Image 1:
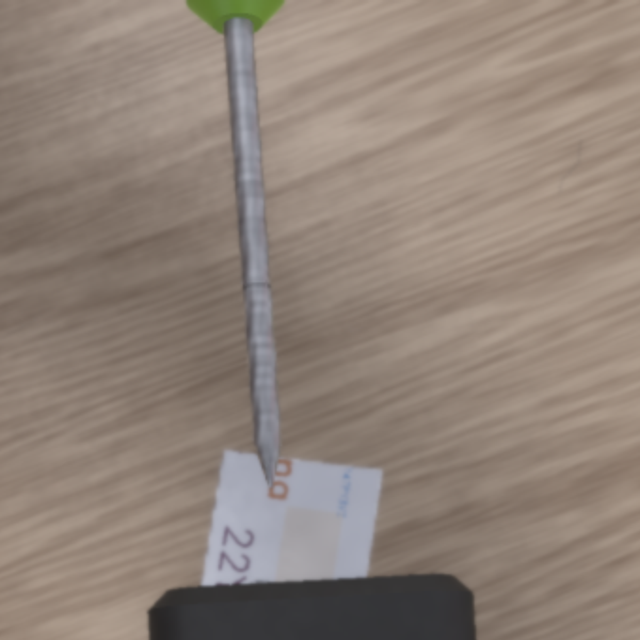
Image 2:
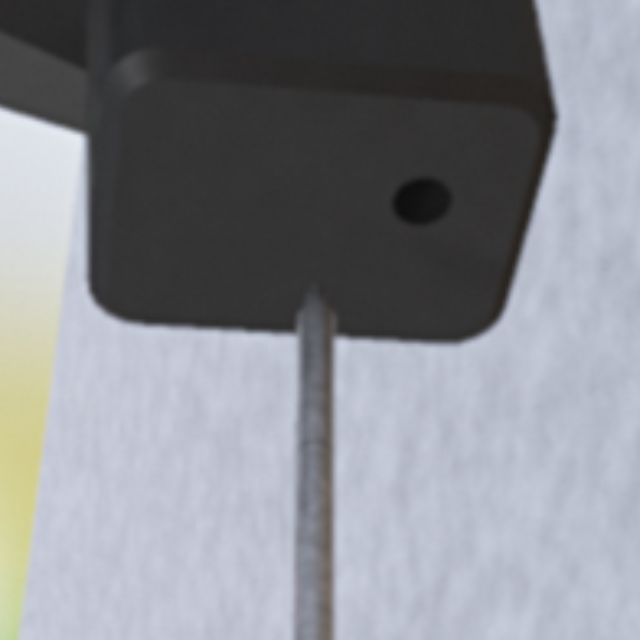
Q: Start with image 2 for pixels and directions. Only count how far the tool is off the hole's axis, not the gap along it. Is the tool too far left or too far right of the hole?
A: left
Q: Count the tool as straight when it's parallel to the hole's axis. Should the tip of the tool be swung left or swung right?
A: It should be swung left.
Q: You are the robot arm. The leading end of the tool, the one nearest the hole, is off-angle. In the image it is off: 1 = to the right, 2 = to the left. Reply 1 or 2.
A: 1
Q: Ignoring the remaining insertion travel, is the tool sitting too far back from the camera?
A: No.
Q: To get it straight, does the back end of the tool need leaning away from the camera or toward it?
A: Away from the camera
